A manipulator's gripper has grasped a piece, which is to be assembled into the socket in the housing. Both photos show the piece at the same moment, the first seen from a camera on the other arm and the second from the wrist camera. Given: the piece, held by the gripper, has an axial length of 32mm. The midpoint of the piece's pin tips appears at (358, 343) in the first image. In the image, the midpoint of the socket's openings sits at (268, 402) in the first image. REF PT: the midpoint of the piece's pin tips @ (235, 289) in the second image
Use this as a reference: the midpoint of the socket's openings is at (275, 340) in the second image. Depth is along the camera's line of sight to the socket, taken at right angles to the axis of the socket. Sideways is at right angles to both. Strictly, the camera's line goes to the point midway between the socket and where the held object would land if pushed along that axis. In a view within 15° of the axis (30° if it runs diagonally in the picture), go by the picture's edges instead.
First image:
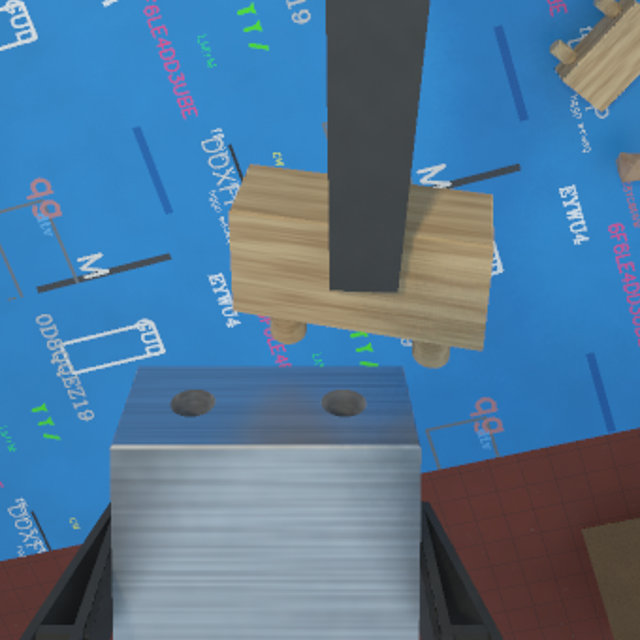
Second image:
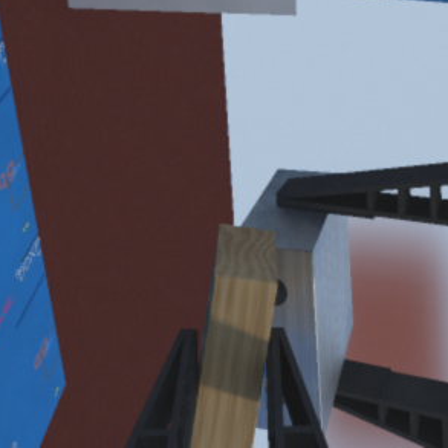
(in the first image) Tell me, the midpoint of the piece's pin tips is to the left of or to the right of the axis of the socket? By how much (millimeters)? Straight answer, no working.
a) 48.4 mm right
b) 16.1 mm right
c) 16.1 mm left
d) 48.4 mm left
b
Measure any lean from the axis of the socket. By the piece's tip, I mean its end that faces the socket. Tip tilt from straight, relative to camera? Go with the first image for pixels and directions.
18° away from the camera.
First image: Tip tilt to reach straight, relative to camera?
18° toward the camera.
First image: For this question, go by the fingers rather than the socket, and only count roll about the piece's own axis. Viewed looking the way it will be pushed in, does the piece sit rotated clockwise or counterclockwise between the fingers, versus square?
clockwise
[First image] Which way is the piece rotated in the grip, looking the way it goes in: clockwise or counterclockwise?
clockwise
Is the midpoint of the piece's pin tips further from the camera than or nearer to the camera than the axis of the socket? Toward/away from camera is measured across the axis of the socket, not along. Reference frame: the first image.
further
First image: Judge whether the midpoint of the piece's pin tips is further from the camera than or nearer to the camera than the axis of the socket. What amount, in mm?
further, 8.7 mm
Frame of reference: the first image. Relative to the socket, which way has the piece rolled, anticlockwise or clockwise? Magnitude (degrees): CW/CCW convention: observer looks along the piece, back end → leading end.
clockwise, 12 degrees
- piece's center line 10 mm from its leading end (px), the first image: (359, 301)
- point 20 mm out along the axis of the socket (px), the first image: (267, 292)
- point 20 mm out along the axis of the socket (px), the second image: (252, 396)
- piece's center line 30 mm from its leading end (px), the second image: (231, 373)
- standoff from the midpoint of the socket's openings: 6.0 mm
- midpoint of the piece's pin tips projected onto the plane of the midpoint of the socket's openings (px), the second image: (242, 276)
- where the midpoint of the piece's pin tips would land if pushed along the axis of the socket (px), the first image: (358, 374)
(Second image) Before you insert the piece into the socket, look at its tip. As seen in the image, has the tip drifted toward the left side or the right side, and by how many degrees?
The left side, 16 degrees
